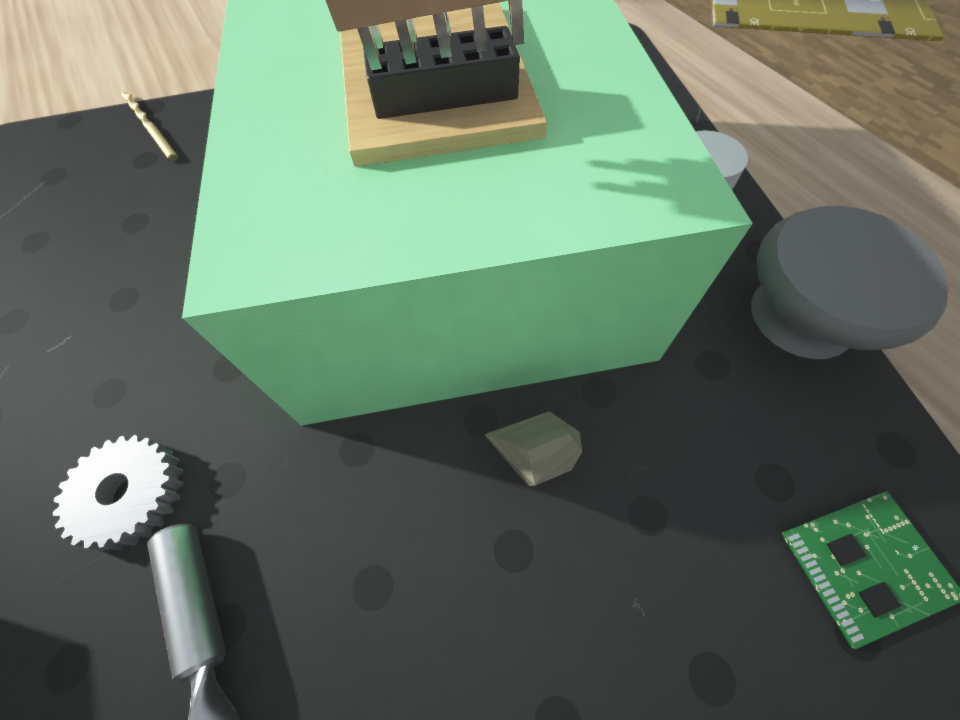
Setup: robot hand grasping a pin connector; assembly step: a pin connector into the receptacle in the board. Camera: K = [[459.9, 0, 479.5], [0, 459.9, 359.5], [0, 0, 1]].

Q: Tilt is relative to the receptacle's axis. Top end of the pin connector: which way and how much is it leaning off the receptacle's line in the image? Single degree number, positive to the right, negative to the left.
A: -6°
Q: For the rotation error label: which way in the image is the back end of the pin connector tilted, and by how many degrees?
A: Left, 6°
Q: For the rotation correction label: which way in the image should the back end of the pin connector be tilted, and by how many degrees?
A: Right, 6°
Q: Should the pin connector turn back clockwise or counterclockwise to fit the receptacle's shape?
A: counterclockwise
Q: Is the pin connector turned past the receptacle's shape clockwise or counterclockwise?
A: clockwise
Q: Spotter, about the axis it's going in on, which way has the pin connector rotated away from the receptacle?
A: Clockwise
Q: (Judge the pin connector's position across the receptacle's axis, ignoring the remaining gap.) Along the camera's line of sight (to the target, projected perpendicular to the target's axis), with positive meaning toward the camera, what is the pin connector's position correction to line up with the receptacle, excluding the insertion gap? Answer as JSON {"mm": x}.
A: {"mm": -16.0}
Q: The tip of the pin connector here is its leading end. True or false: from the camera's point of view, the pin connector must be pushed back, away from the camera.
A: True
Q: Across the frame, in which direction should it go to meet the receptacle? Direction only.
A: left
